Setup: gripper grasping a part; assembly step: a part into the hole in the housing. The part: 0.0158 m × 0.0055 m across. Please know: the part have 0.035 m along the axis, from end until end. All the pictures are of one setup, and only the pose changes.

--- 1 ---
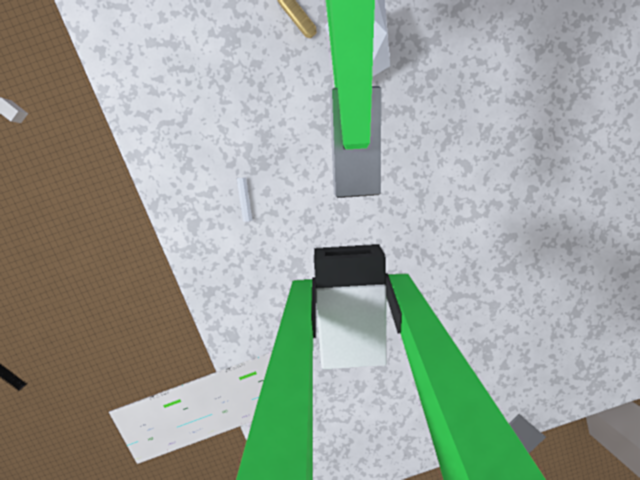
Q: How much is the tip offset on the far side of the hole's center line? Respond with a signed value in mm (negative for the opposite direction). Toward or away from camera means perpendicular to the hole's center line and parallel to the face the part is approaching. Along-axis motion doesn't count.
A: 4.8
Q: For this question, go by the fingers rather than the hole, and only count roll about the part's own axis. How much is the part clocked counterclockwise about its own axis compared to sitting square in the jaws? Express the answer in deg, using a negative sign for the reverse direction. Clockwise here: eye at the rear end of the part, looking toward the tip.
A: 6
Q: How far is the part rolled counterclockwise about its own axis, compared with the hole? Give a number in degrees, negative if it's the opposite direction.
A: 6
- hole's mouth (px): [348, 251]
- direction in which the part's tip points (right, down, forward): [0.05, 0.95, 0.31]

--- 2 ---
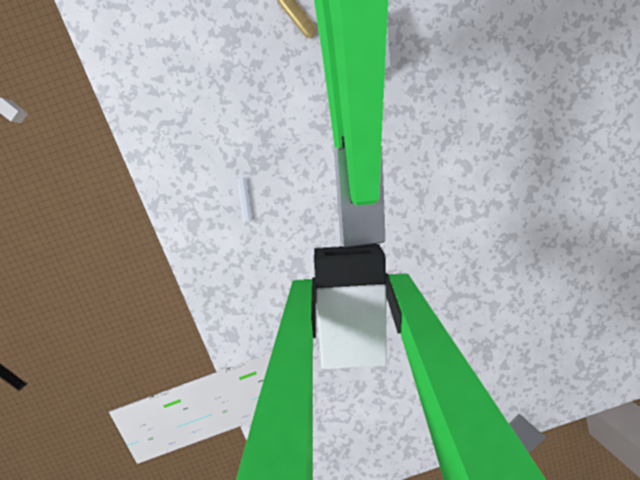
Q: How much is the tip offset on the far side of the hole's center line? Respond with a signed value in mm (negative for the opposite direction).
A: 6.4
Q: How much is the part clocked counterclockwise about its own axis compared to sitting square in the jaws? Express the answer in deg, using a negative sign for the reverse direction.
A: 0
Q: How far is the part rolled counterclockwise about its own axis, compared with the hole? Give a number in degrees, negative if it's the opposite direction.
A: 11
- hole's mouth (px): [348, 251]
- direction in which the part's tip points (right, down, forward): [0.08, 0.96, 0.25]

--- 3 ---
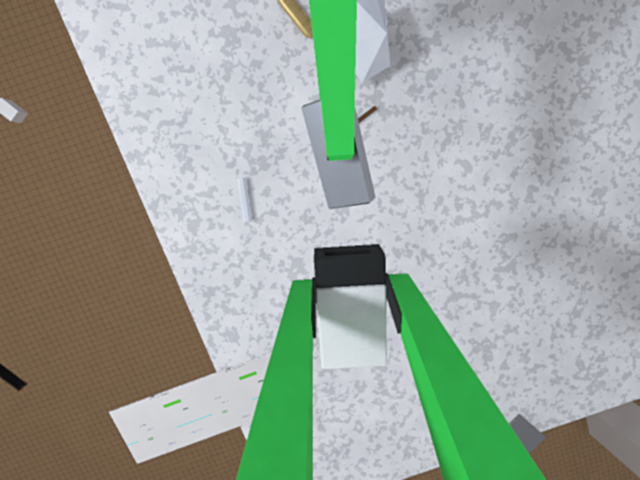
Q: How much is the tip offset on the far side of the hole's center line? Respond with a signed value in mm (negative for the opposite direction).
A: 0.2
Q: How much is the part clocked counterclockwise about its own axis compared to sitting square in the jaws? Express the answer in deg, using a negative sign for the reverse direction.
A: -31
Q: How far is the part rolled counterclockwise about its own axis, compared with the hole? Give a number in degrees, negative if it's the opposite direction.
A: -31
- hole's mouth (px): [348, 251]
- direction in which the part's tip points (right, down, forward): [0.26, 0.92, 0.29]

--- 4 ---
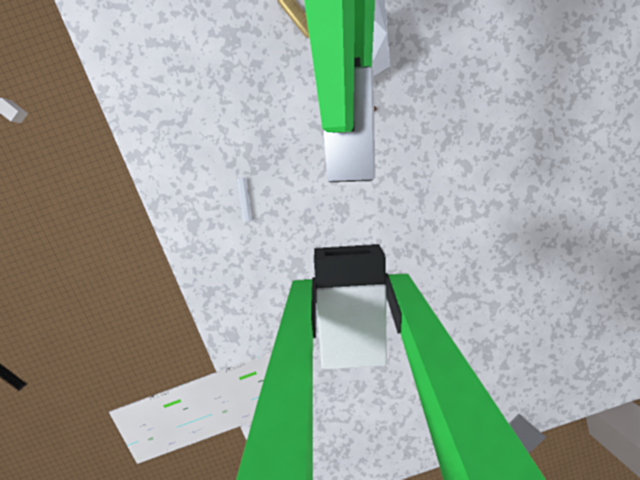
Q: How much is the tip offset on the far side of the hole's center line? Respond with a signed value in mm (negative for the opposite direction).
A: 3.6
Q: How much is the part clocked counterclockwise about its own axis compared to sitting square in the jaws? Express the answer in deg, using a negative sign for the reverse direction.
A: 10
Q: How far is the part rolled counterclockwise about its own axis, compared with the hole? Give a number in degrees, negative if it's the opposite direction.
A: -16
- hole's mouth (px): [348, 251]
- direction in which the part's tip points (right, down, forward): [0.06, 0.96, 0.27]

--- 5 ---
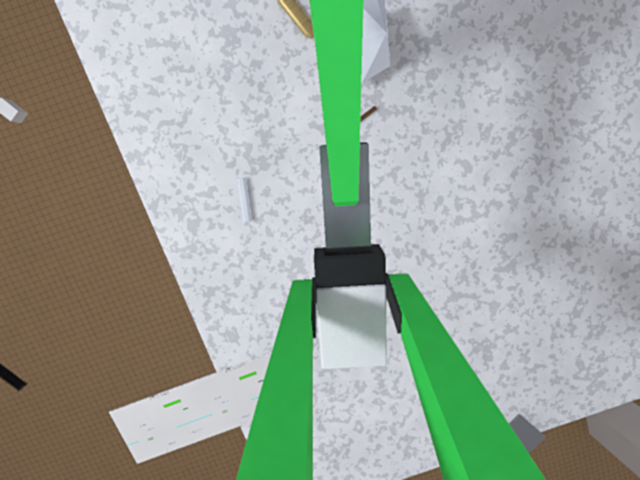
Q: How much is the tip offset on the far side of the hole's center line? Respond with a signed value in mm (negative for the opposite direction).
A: 0.0
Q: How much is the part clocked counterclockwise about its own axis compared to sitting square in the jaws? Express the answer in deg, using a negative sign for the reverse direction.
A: 0
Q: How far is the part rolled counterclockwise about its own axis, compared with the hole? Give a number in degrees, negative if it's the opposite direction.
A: 0
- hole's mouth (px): [348, 251]
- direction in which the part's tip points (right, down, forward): [0.06, 0.96, 0.27]

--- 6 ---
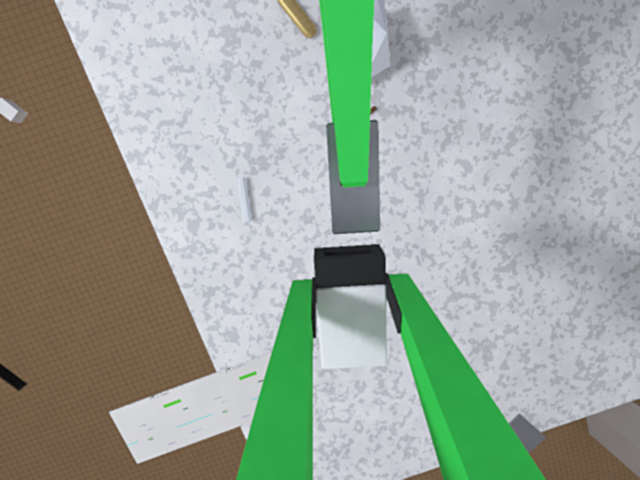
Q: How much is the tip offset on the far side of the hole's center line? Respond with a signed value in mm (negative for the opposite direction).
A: -4.1
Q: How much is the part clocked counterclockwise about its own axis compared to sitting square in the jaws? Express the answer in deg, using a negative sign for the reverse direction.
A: 0
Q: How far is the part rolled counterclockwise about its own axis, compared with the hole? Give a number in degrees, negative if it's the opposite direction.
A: 0
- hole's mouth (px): [348, 251]
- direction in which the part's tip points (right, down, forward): [0.07, 0.96, 0.27]
